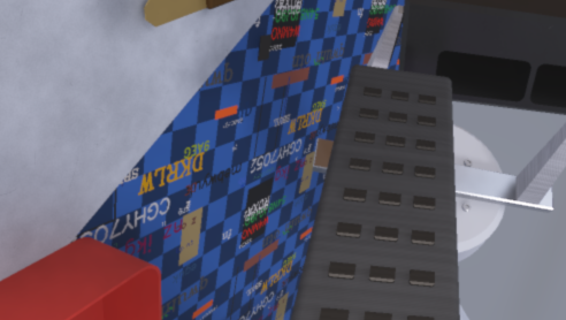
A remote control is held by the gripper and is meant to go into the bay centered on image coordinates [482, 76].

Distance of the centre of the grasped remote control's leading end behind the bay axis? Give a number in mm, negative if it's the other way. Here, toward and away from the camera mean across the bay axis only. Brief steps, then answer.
Tip at (400, 90), bay at (482, 76)
Gap along the axis ≈ 19.8 mm
Pushed straight in, it lands at (403, 63)
Its miss has a component of 14.3 px toward the viewer
Scale that way ≈ 2.69 px/mm
Offset = 14.3 / 2.69 = 5.3 mm
Final answer: -5.3
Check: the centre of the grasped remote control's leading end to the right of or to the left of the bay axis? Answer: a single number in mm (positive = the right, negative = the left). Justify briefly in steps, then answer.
Tip at (400, 90), bay at (482, 76)
Gap along the axis ≈ 19.8 mm
Pushed straight in, it lands at (403, 63)
Its miss has a component of 79.1 px to the left
Scale that way ≈ 2.88 px/mm
Offset = 79.1 / 2.88 = 27.5 mm
Final answer: -27.5
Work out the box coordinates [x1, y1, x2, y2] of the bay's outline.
[433, 49, 532, 102]
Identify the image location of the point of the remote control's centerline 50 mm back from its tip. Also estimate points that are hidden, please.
(390, 185)
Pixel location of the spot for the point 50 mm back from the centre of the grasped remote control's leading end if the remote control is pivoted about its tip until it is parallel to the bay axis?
(390, 185)
